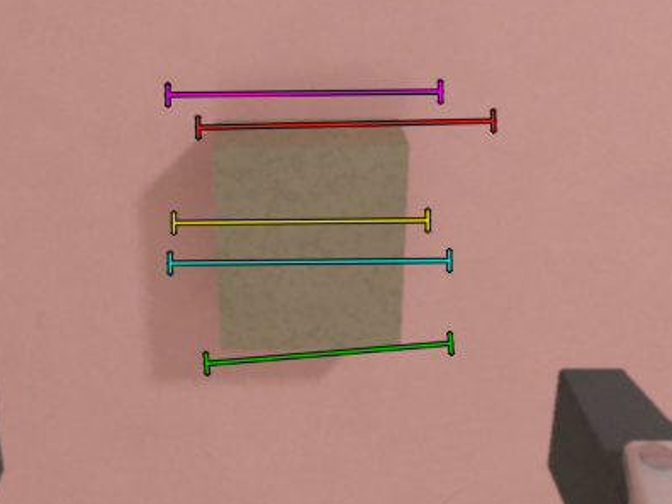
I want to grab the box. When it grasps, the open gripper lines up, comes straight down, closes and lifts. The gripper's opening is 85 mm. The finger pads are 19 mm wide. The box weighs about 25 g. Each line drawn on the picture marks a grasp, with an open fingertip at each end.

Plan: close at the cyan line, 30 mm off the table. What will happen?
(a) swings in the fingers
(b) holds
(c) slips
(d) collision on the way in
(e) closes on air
e
